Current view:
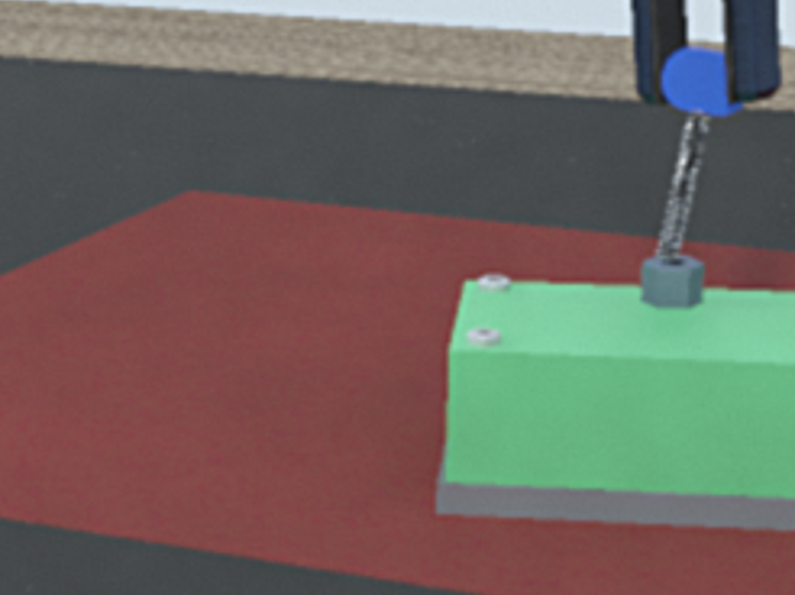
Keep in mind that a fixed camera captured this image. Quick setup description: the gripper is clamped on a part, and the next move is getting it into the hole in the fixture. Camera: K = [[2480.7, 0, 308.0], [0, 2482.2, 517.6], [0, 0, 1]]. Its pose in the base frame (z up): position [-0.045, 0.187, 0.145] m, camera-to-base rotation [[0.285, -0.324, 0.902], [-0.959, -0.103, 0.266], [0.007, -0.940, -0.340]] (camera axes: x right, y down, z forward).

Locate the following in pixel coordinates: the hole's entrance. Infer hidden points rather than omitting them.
(673,261)
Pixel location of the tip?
(667,257)
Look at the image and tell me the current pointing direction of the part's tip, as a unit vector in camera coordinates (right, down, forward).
[-0.15, 0.89, 0.44]
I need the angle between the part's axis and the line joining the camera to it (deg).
71°
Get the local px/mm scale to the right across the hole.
5.6
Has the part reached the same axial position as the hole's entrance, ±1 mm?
Yes
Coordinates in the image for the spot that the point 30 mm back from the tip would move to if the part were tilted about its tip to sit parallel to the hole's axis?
(676,91)
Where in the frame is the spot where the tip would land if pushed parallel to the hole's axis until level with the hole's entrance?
(667,261)
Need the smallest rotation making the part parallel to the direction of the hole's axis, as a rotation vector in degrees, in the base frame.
[-10, 4, 0]
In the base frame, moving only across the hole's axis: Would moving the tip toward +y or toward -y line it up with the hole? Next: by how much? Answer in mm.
-y, 1.2 mm
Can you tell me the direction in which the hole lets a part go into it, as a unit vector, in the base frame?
[0.00, 0.00, -1.00]
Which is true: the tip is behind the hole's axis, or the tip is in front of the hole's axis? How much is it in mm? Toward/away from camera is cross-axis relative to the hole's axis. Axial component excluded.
Can't tell exactly from this view: somewhere between 4.0 mm in front and 7.0 mm behind. A closer look or another angle would help.
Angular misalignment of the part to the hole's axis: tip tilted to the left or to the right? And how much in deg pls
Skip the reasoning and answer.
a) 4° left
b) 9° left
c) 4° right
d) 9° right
b
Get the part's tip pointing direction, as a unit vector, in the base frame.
[0.07, 0.17, -0.98]
